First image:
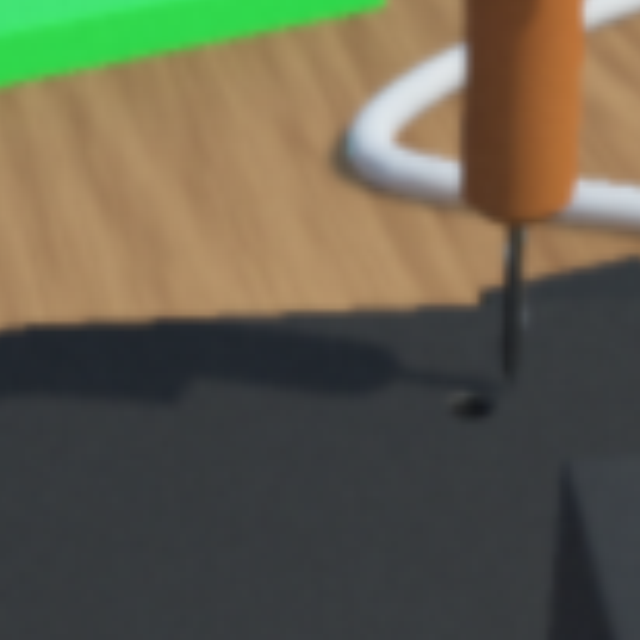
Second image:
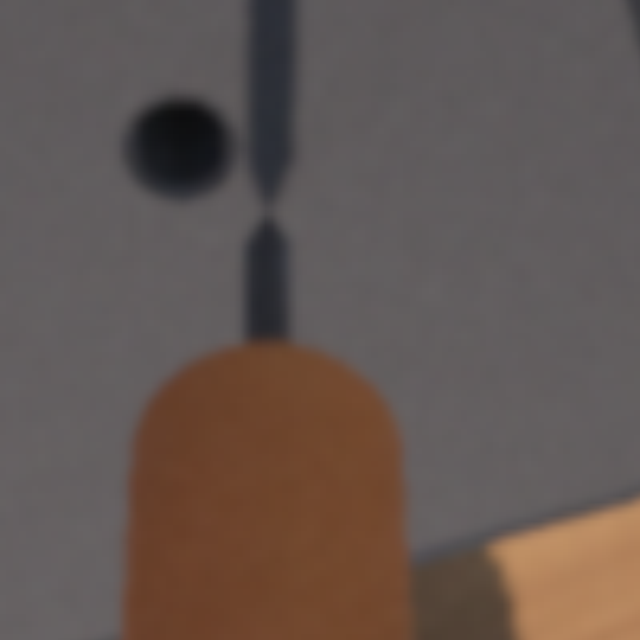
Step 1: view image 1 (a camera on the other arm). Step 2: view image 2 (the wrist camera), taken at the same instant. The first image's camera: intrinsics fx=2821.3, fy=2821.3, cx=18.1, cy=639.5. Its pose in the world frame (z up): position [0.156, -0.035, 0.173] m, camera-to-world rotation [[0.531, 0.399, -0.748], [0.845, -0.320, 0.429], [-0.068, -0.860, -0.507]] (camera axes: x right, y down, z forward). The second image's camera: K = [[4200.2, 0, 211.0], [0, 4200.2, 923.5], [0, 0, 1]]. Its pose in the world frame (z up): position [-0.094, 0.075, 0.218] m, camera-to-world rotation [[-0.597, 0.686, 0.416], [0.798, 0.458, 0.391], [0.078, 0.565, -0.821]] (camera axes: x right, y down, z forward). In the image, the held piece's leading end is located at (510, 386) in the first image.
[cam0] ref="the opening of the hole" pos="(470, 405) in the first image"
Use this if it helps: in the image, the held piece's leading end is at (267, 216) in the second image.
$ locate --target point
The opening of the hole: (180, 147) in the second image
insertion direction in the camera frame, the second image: [0.01, -0.59, 0.81]
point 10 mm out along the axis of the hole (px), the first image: (472, 317)
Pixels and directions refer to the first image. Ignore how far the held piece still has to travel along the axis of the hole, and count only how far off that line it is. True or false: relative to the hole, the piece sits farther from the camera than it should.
True
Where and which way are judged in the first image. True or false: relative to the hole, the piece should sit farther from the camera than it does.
False
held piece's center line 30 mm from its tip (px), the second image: (266, 572)
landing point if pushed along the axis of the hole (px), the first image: (510, 389)
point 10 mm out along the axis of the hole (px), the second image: (176, 252)
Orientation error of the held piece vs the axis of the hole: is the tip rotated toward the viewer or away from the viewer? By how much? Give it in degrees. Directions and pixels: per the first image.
0 deg
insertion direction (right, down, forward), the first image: [0.07, 0.81, 0.59]
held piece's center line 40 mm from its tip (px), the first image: (524, 11)
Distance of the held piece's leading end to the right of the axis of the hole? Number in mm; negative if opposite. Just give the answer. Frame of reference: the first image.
+3.9
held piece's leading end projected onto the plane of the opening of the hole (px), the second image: (267, 213)
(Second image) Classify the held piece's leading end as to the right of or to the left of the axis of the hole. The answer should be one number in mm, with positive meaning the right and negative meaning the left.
+3.9
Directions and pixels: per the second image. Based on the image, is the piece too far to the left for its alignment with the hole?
No
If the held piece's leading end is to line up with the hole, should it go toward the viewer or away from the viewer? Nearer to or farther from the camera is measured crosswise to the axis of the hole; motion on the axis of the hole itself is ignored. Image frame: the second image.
toward
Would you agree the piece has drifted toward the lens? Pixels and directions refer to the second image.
No
